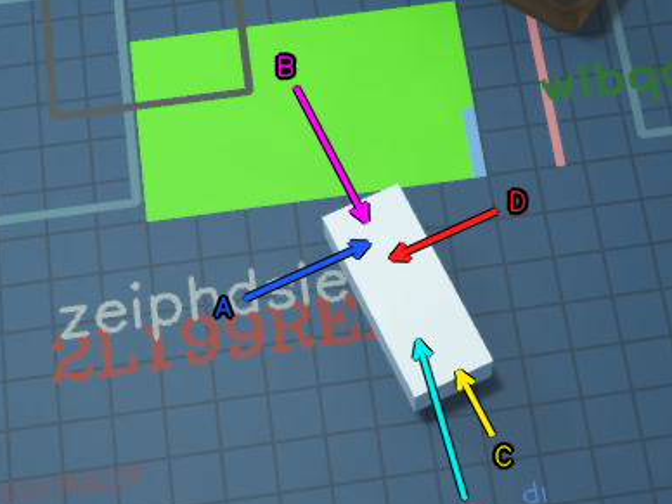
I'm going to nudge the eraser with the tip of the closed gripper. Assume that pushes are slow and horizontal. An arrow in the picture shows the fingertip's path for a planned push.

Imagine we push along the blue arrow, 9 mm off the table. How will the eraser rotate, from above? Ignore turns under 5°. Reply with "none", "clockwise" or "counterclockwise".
clockwise

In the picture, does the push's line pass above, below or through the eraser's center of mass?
Above it
